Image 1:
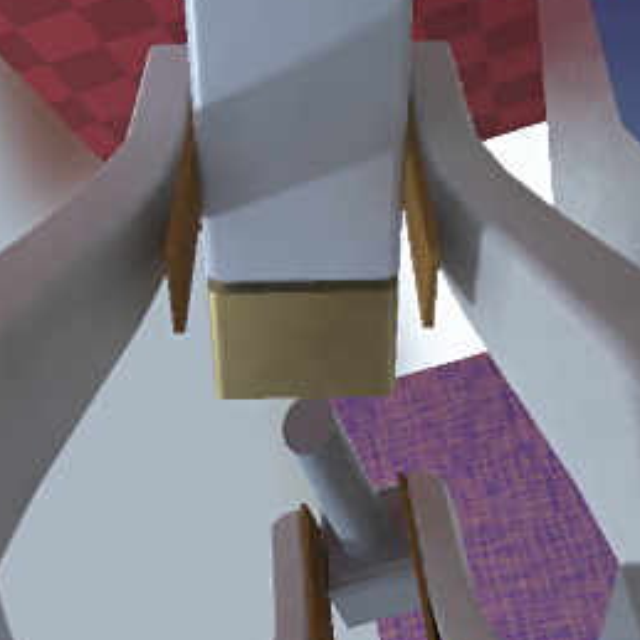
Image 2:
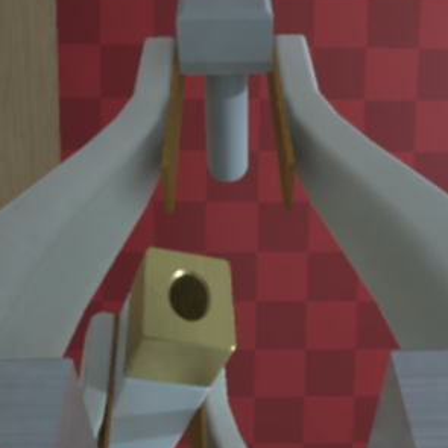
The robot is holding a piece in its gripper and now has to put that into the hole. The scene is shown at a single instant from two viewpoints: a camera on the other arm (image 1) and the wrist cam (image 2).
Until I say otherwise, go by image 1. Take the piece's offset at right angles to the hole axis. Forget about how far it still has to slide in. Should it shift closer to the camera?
Yes
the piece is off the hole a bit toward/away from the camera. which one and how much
away, 10.6 mm
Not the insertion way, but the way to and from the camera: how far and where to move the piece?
10.6 mm closer to the camera
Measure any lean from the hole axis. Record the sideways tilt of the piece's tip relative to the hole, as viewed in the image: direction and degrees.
Left, 20°
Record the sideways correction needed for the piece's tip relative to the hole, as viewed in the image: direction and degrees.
Right, 20°
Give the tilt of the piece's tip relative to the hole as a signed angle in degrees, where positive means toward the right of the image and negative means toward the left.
-20°
